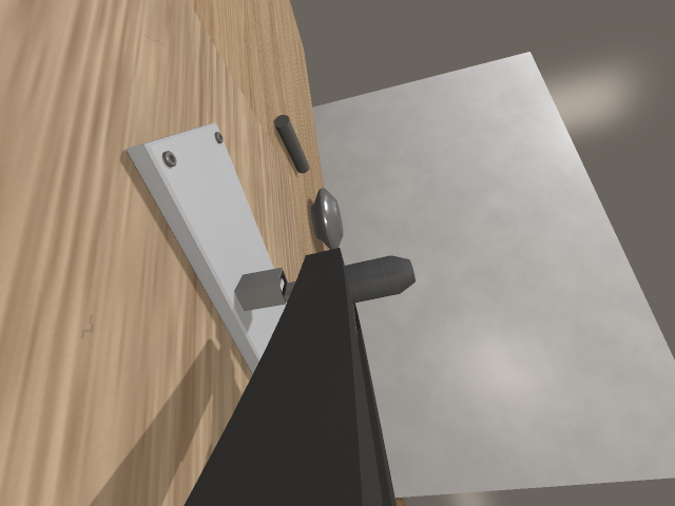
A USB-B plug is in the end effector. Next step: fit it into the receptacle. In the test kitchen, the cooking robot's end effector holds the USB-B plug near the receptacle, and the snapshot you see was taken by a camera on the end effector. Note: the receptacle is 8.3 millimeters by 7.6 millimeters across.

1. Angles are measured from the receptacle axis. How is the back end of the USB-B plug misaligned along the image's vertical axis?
Tilted up

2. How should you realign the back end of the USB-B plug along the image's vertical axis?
Tilt it down

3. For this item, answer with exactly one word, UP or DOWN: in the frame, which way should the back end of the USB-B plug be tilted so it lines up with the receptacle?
DOWN

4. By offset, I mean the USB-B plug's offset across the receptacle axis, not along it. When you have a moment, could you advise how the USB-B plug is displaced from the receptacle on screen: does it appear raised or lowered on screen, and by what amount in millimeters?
Lowered, 4.7 mm

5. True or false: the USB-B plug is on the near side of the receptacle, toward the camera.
True
